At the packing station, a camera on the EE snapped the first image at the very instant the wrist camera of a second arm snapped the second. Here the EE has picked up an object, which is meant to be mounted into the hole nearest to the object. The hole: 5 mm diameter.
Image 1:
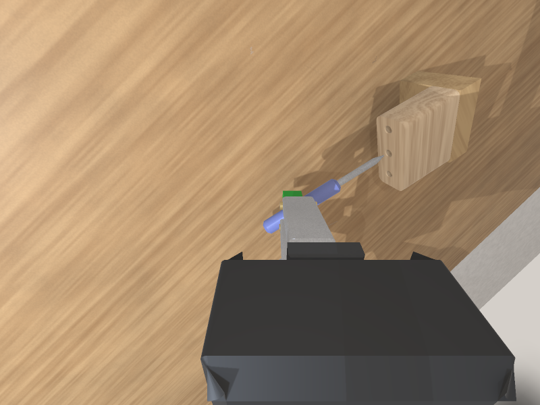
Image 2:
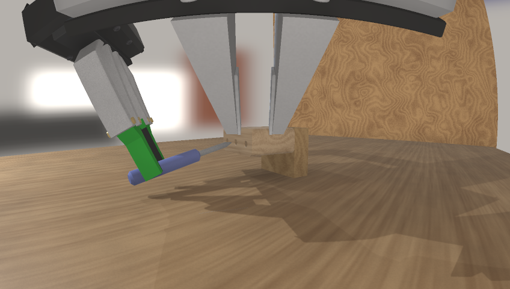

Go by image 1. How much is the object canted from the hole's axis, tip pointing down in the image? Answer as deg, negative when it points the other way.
0

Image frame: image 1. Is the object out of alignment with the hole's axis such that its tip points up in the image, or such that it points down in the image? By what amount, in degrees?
0°

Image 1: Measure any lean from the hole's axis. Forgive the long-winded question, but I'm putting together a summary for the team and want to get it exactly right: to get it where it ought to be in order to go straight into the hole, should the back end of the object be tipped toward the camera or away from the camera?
Toward

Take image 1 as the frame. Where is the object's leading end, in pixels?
(383, 155)

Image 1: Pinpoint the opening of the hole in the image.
(388, 153)

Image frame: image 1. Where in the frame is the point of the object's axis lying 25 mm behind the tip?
(352, 175)

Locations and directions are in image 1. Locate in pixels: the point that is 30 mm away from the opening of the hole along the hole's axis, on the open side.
(354, 174)

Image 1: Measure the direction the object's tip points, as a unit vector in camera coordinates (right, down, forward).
[0.84, -0.53, -0.12]

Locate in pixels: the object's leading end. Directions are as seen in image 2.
(231, 142)

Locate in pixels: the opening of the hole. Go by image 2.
(235, 142)

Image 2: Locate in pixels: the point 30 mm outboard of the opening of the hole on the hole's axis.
(204, 143)

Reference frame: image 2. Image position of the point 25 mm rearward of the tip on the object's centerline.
(209, 150)

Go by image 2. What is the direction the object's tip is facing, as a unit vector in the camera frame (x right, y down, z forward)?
[0.70, -0.27, 0.66]

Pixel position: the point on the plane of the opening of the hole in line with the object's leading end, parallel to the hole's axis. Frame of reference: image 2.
(235, 142)

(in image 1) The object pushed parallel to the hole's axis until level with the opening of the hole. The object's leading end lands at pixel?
(388, 152)
